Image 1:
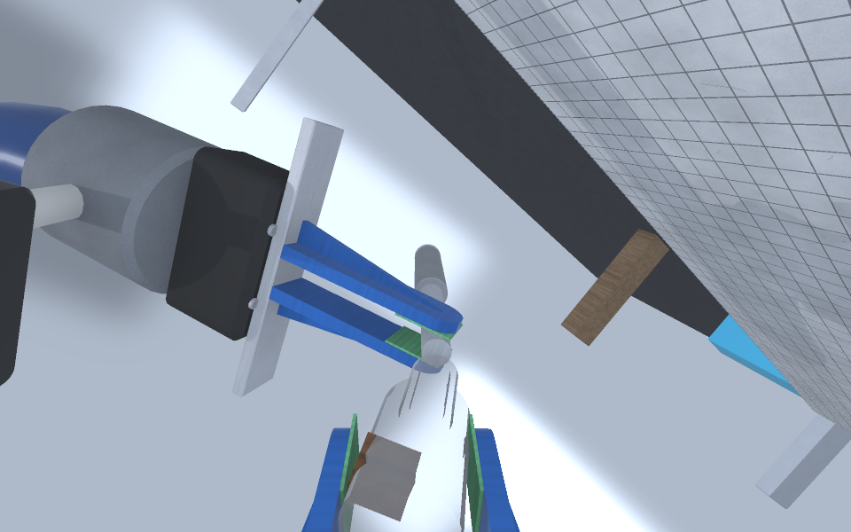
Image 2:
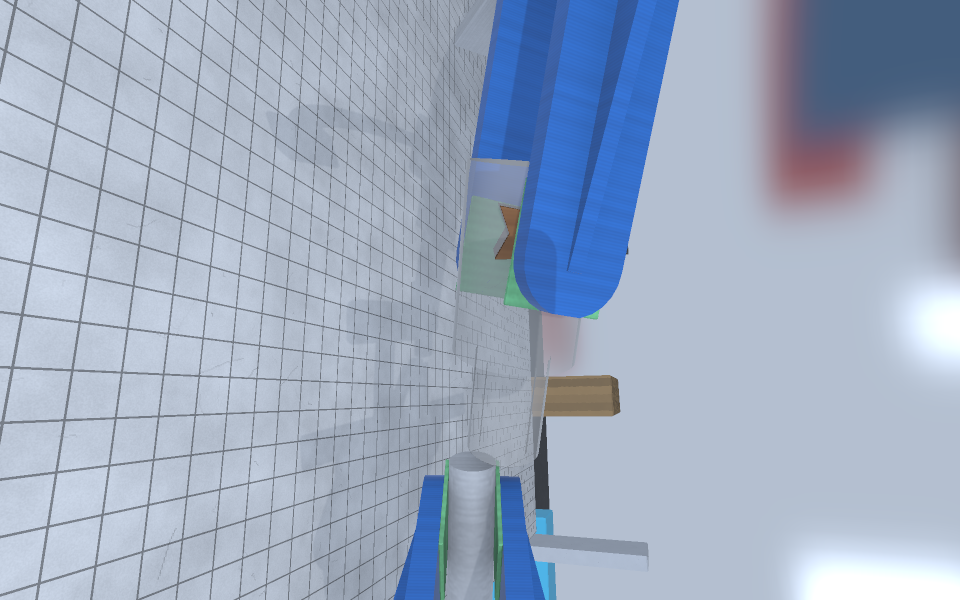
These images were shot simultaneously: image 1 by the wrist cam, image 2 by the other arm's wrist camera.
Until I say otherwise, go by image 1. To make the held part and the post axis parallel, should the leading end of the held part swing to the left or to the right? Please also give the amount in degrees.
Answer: left, 9°
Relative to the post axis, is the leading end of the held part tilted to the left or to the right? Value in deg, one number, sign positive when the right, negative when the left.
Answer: 9
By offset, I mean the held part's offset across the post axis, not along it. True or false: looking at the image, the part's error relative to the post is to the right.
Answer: False
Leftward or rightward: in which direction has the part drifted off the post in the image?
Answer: Leftward
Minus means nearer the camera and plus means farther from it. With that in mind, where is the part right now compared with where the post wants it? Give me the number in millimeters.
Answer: +8 mm
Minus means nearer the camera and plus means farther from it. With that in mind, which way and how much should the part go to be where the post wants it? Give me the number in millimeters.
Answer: -8 mm
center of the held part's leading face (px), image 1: [434, 374]
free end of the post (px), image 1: [436, 352]
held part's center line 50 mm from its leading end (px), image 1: [412, 475]
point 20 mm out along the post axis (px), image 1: [439, 381]
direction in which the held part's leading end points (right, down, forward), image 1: [0.14, -0.29, 0.95]
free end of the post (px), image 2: [472, 460]
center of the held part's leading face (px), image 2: [502, 447]
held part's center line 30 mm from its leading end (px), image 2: [515, 331]
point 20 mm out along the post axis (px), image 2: [474, 380]
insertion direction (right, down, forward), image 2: [-0.02, 0.99, 0.10]
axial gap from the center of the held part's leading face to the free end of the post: 3 mm
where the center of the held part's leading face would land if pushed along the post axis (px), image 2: [502, 458]
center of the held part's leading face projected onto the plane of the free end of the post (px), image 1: [434, 370]
